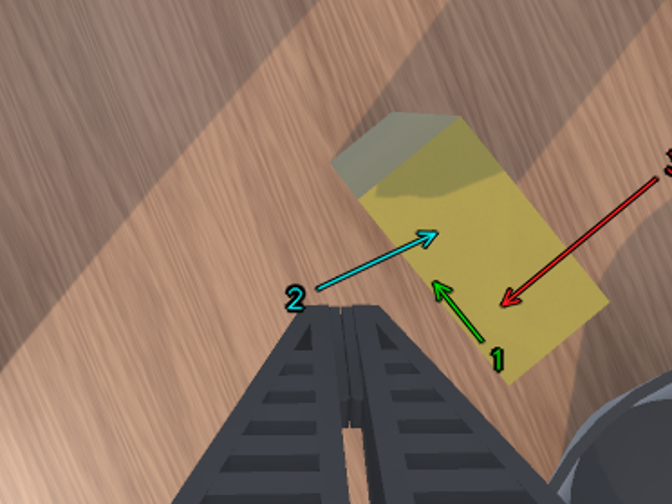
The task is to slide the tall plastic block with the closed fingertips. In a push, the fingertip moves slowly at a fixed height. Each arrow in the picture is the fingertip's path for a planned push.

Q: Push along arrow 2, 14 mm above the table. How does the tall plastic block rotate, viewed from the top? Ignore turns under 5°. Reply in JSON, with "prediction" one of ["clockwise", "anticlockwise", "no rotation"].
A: {"prediction": "anticlockwise"}
